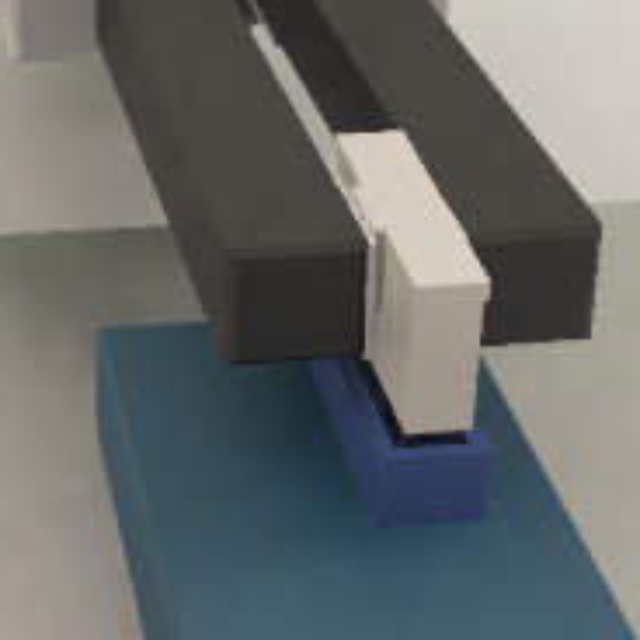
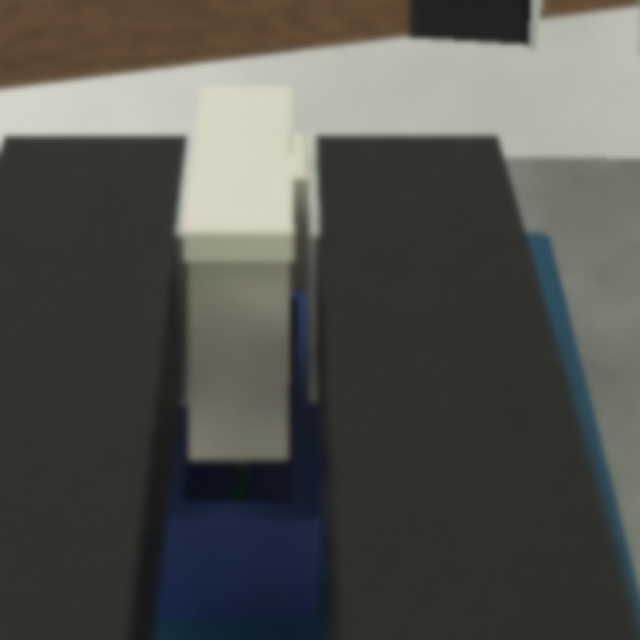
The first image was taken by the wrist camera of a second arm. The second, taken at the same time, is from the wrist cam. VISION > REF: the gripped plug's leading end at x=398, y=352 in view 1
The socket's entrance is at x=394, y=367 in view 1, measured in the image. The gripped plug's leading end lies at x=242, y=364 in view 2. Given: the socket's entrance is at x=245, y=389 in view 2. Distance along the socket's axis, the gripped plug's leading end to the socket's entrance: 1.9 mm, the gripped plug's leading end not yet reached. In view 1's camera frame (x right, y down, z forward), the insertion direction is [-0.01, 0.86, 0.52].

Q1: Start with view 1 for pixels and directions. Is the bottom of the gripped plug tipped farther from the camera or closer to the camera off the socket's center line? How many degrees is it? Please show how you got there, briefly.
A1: If it were straight, the gripped plug would be seen about 63° from end-on
It's seen about 61° from end-on
Its upper end leans 63 - 61 = 2° closer to the camera, so its bottom points farther from the camera
Answer: 2° farther

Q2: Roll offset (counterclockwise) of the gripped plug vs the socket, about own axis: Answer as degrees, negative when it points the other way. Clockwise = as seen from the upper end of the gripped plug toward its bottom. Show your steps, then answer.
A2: Across its bottom, its midline runs from x=366, y=354 to x=430, y=349
Matched to the socket, that would run from x=366, y=353 to x=430, y=350
So it's rolled about 1° counterclockwise
Answer: 1

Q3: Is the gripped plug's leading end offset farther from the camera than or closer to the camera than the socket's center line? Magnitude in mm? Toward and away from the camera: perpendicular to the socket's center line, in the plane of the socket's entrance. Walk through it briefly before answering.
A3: View 1: bottom at x=398, y=352, socket at x=394, y=367
View 2: bottom at x=242, y=364, socket at x=245, y=389
Let g be the gap along the axis, d the offset away from view 1's camera, and s the offset to the right in view 1
s ≈ 0.3 mm
In view 1 it looks 1.6 mm out along the axis: 0.89 g + 0.46 d = 1.6
In view 2 it looks 1.8 mm out along the axis: 0.89 g - 0.43 d + 0.13 s = 1.8
Solving: g = 1.9 mm, d = -0.2 mm
Answer: 0.2 mm closer
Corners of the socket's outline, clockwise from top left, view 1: x=327, y=299, x=394, y=295, x=469, y=443, x=394, y=448
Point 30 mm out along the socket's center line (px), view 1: x=410, y=88
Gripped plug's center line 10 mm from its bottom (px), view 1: x=404, y=264
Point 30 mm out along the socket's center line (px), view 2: x=244, y=4
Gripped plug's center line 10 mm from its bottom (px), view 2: x=242, y=237
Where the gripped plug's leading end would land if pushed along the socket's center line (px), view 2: x=242, y=387
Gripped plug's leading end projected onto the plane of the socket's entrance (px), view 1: x=397, y=368

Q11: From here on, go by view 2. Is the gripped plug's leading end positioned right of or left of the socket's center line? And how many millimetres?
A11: 0.2 mm left
